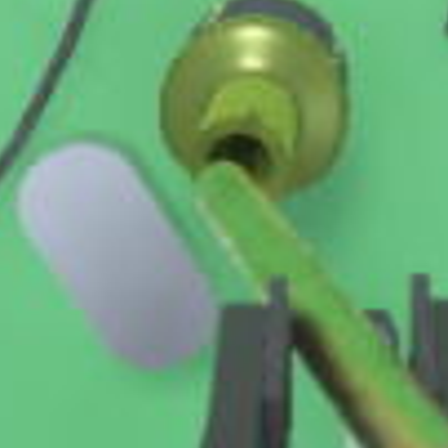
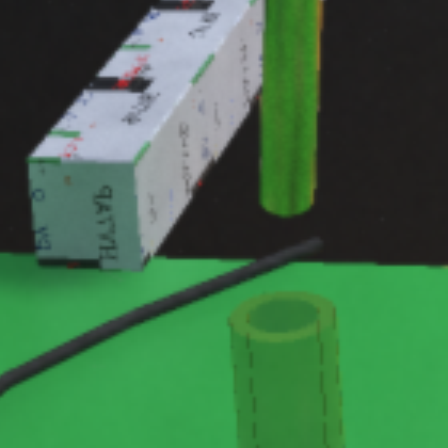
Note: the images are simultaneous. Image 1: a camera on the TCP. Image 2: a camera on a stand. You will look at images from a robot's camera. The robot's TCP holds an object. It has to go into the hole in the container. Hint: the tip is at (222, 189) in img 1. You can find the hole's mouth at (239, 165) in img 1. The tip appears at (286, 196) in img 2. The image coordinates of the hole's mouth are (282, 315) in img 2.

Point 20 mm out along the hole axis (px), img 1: (228, 201)
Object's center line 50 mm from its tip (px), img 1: (314, 312)
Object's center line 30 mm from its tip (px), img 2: (291, 51)
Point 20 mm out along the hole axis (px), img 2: (275, 203)
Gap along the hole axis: 20 mm
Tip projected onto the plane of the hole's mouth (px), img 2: (293, 310)
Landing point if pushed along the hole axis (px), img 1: (233, 153)
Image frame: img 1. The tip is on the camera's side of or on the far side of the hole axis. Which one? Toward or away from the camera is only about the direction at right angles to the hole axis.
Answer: Camera's side
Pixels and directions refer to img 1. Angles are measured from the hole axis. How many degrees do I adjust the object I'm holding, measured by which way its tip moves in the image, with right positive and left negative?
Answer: 17°
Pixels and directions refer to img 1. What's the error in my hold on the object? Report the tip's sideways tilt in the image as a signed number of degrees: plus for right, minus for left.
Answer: -17°
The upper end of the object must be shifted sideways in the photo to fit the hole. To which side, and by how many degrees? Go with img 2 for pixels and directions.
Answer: Left, 4°
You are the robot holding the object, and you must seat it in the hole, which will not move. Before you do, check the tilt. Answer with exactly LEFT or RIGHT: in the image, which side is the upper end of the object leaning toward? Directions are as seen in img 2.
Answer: RIGHT
